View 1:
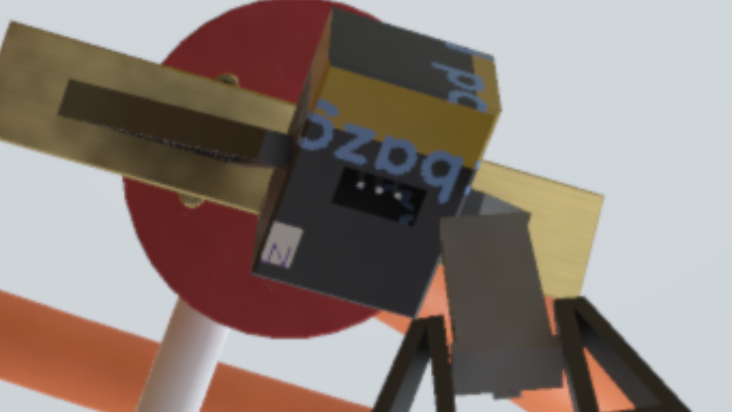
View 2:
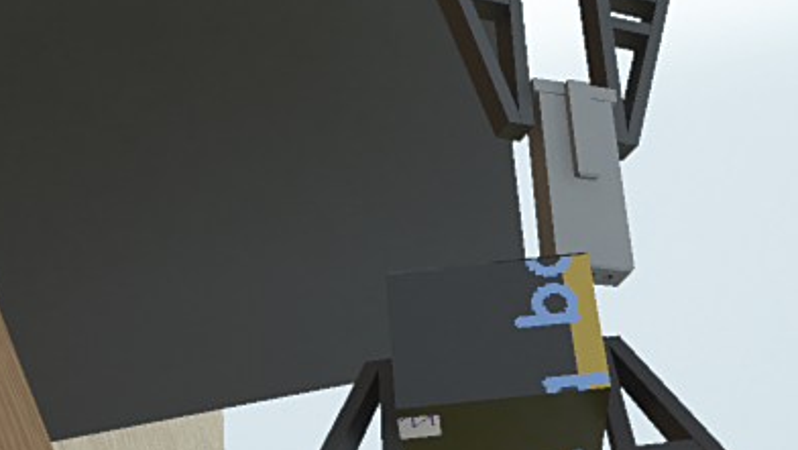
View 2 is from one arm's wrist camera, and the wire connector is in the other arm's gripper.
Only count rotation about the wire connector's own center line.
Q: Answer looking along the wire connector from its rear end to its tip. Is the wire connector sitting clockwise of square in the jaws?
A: yes
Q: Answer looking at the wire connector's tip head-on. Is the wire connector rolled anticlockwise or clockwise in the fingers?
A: anticlockwise
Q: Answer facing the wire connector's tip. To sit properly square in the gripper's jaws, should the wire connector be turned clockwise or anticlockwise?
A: clockwise
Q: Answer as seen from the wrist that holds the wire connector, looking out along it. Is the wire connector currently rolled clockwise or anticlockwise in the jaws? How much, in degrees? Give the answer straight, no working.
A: clockwise, 4°
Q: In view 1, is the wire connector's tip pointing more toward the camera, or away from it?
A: away
